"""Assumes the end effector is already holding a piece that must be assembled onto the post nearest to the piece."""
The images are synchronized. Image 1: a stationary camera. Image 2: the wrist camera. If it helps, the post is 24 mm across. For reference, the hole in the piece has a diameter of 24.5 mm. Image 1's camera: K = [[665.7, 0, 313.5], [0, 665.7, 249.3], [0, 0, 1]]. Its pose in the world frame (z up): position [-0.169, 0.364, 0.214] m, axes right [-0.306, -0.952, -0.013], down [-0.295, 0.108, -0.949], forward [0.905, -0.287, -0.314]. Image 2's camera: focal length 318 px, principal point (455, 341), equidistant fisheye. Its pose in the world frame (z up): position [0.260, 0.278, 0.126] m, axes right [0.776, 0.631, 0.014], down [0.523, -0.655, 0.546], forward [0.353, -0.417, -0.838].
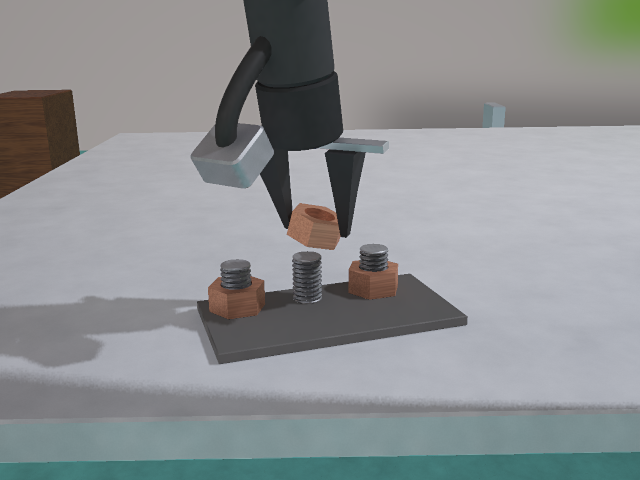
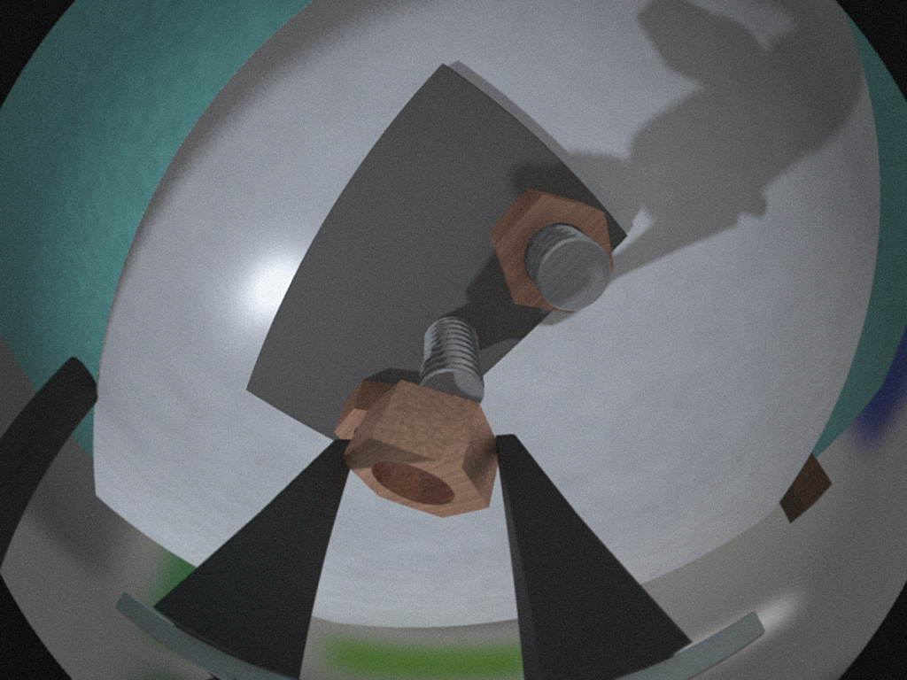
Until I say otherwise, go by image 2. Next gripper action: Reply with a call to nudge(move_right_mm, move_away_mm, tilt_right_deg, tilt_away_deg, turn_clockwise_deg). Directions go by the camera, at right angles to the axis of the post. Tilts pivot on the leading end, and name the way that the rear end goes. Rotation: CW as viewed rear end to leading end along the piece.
nudge(5.7, -1.0, 15, -6, 0)
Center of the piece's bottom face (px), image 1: (313, 238)
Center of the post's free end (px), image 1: (306, 255)
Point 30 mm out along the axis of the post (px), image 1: (306, 218)
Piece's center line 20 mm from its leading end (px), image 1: (319, 214)
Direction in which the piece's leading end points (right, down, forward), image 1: [-0.25, 0.89, 0.37]
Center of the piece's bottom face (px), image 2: (433, 429)
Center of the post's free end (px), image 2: (451, 395)
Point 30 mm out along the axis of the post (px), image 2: (451, 467)
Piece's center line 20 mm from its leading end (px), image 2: (412, 484)
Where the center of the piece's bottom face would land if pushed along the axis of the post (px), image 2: (434, 397)
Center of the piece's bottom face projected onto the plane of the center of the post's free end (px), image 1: (313, 256)
